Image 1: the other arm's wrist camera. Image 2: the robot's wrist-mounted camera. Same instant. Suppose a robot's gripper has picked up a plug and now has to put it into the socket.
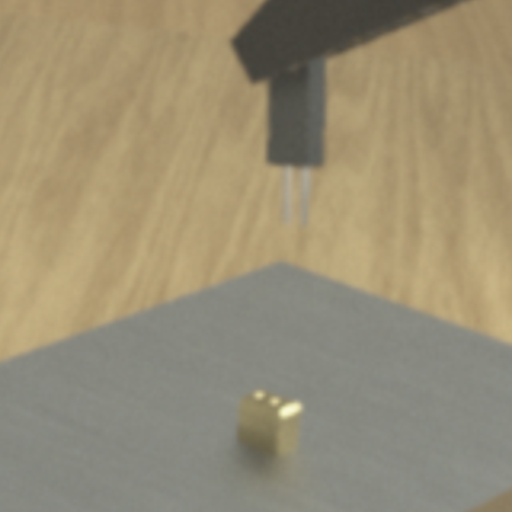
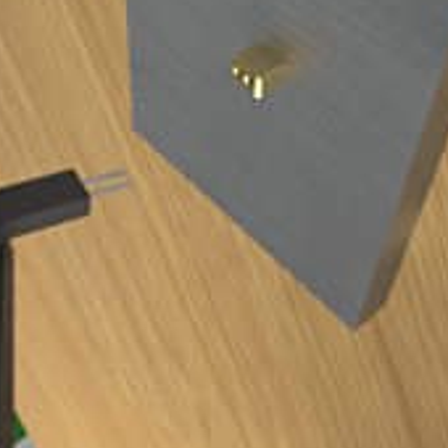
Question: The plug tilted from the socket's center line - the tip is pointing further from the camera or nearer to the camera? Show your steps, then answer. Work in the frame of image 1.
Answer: If it were straight, the plug would be seen about 70° from end-on
It's seen about 83° from end-on
Its rear end leans 83 - 70 = 13° further from the camera, so its tip points nearer to the camera
Answer: Nearer

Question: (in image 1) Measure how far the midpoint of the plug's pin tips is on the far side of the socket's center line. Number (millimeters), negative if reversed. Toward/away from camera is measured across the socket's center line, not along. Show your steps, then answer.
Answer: Image 1: tip at [294, 223], socket at [270, 399]
Image 2: tip at [128, 177], socket at [243, 77]
Let g be the gap along the axis, d the offset away from image 1's camera, and s the offset to the right in image 1
s ≈ 0.9 mm
In image 1 it looks 21.2 mm out along the axis: 0.92 g + 0.4 d = 21.2
In image 2 it looks 4.5 mm across the axis (down is positive): -0.97 d + 0.25 s = 4.5
Solving: g = 25.0 mm, d = -4.4 mm
Answer: -4.4

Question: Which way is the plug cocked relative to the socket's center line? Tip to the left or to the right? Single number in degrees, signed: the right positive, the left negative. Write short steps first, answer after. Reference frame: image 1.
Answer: Tip at [294, 223]
10 mm back along its center line: [295, 139]
If it were straight, that would be at [301, 143]
The difference has a component of 6.2 px to the left
At about 8.47 px/mm, that's 6.2 / 8.47 = 0.7 mm
Its rear end leans asin(0.7 / 10) = 4° that way, so its tip points to the right
Answer: 4
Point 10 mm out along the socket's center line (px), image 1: [277, 326]
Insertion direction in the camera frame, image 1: [-0.10, 0.91, 0.41]
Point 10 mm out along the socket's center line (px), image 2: [194, 104]
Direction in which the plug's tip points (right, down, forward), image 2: [0.85, -0.24, 0.46]
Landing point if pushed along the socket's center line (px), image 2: [256, 103]
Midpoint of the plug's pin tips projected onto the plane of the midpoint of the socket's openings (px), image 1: [277, 414]

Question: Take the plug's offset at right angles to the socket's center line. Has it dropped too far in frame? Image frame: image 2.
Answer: Yes

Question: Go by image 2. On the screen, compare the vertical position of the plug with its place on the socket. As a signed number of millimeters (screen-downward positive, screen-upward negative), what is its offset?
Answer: +4.5 mm
